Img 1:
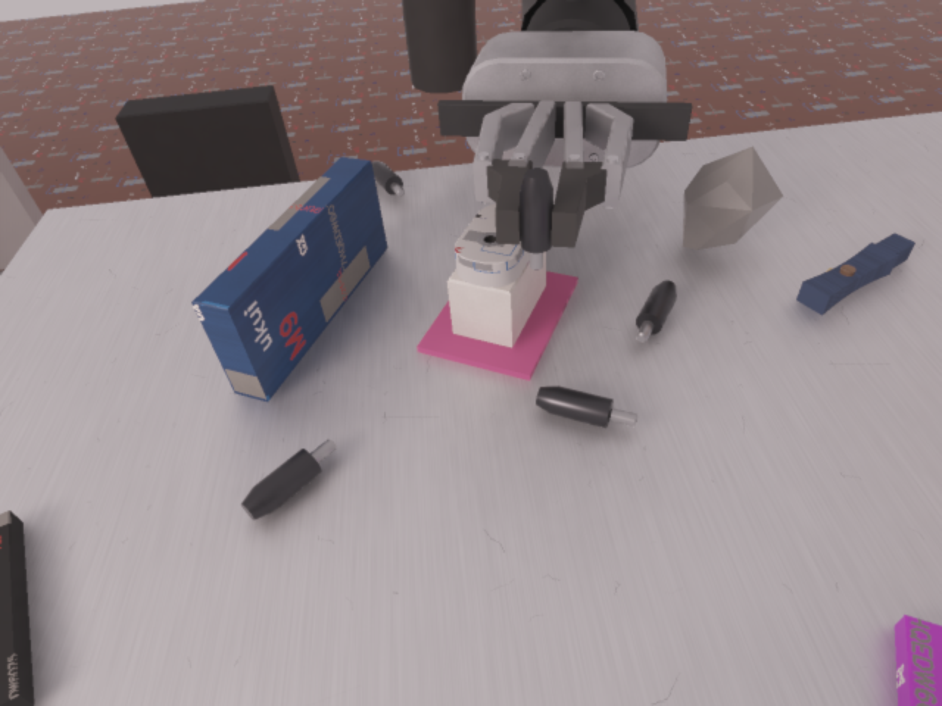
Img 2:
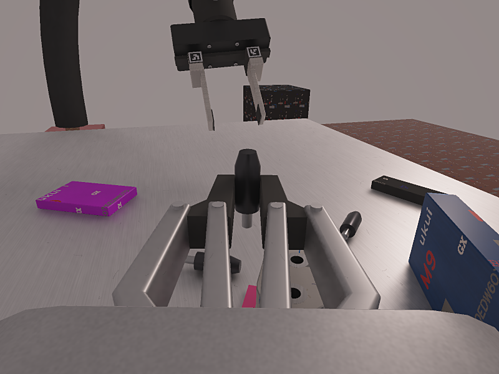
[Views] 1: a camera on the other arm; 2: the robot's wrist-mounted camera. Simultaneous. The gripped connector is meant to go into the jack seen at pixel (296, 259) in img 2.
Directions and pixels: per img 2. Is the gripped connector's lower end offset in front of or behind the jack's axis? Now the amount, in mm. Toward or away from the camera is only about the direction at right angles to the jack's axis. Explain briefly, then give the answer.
Img 2: tip at [246, 226], jack at [296, 259]
Img 1: tip at [536, 267], jack at [490, 239]
Let g be the gap along the axis, d the offset away from img 2's camera, and s the offset to the right in img 2
s ≈ -24.8 mm
In img 2 it looks 13.5 mm out along the axis: 0.8 g + 0.59 d + 0.06 s = 13.5
In img 1 it looks -12.3 mm out along the axis: 0.83 g - 0.54 d + 0.16 s = -12.3
Solving: g = 3.4 mm, d = 20.7 mm
Final answer: behind, 20.7 mm
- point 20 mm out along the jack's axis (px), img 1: [487, 198]
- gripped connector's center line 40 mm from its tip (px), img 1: [536, 175]
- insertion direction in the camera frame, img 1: [0.07, 0.72, 0.70]
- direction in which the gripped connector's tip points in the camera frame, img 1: [0.07, 0.73, 0.68]
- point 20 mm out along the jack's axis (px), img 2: [300, 221]
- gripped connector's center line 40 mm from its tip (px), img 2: [247, 153]
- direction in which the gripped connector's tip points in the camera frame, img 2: [-0.01, 0.91, 0.41]
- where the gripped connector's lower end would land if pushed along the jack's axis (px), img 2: [246, 232]
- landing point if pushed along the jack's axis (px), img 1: [536, 274]
